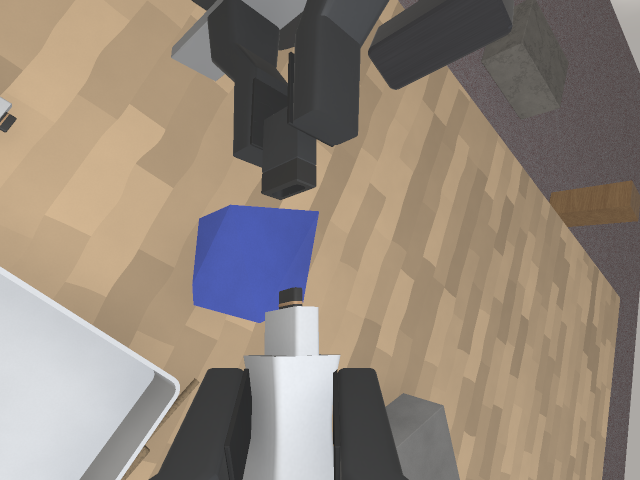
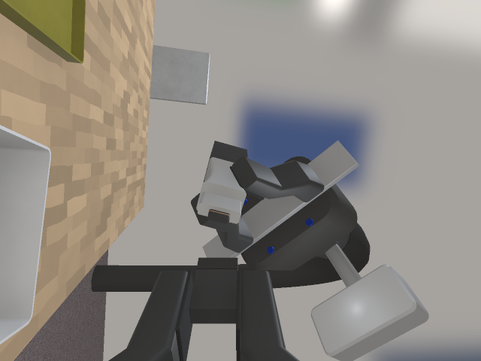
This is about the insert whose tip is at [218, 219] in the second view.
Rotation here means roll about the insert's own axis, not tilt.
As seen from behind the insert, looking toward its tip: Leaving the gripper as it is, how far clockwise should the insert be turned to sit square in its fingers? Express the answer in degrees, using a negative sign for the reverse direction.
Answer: -31
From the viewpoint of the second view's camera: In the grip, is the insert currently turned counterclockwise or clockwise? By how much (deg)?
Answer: 31° counterclockwise
